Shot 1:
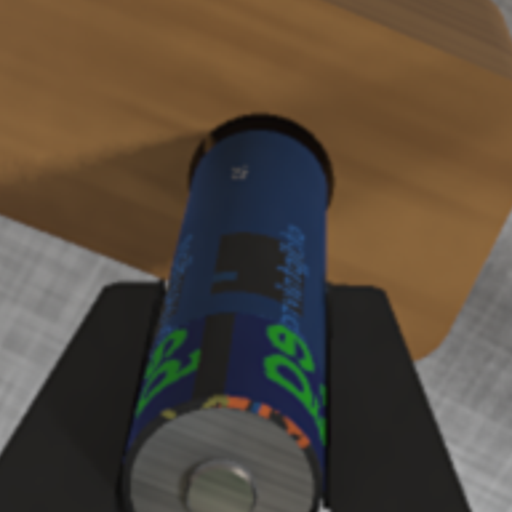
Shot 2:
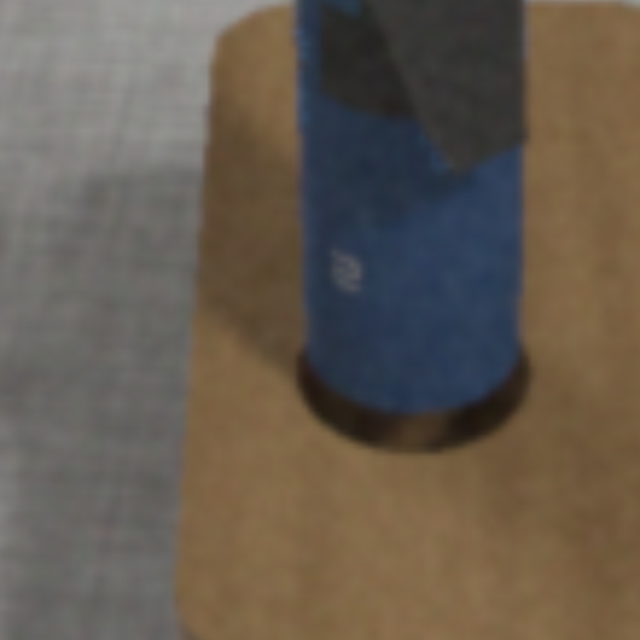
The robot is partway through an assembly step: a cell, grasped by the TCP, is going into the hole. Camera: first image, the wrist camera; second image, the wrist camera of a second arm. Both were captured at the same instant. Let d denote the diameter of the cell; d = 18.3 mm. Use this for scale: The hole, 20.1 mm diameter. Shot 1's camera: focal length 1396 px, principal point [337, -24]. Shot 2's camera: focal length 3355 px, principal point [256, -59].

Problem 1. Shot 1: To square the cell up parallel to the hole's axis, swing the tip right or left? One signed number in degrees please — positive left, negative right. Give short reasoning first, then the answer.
Tip at [259, 192]
50 mm back along its center line: [233, 397]
If it were straight, that would be at [232, 397]
The difference has a component of 1.5 px right
At about 9.97 px/mm, that's 1.5 / 9.97 = 0.2 mm
Its back end leans asin(0.2 / 50) = 0° that way
Answer: 0
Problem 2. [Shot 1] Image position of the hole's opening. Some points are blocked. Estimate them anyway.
[261, 182]
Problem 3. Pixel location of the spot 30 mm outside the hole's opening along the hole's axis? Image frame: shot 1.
[247, 285]
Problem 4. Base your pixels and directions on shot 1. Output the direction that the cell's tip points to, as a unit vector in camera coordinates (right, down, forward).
[0.00, -0.26, 0.97]
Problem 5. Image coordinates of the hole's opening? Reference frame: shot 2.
[413, 371]
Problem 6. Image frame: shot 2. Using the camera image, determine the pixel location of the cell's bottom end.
[413, 340]
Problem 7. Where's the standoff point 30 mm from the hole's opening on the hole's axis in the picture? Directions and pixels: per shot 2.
[410, 95]
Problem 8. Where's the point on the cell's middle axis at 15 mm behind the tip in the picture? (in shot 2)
[412, 204]
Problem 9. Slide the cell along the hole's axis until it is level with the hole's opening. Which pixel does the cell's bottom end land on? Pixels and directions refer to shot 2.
[413, 371]
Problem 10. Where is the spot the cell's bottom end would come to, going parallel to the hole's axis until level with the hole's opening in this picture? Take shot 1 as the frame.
[261, 182]
